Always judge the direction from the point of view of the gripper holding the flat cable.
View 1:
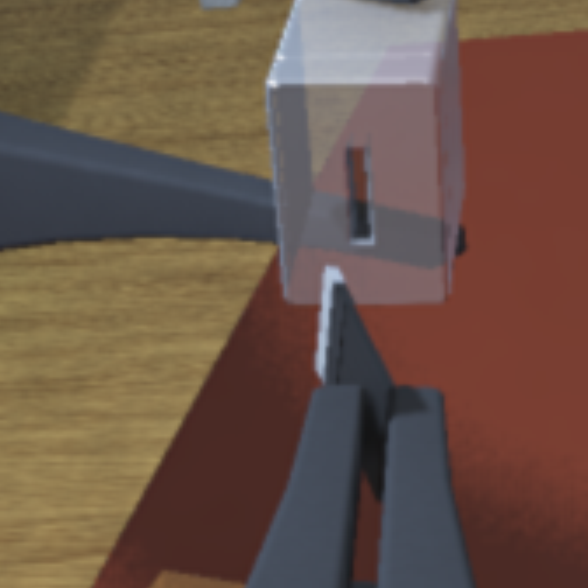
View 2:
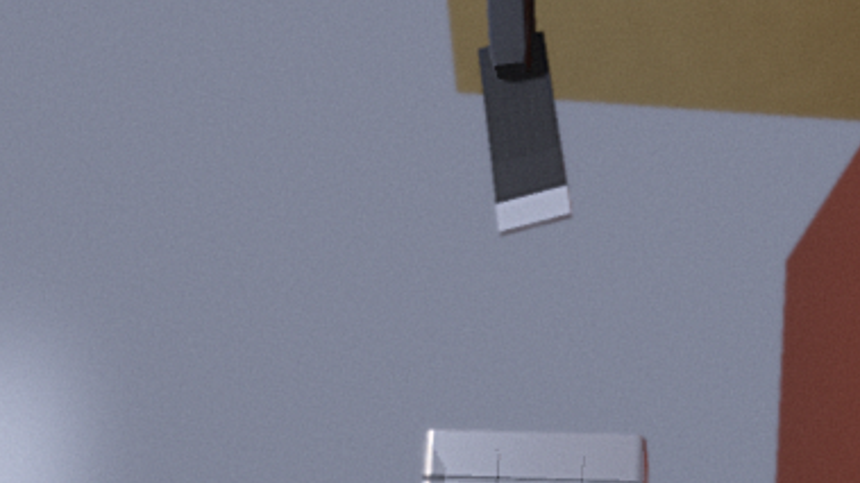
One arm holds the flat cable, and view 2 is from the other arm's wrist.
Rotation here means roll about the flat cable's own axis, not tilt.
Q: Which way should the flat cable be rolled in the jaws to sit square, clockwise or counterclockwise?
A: counterclockwise
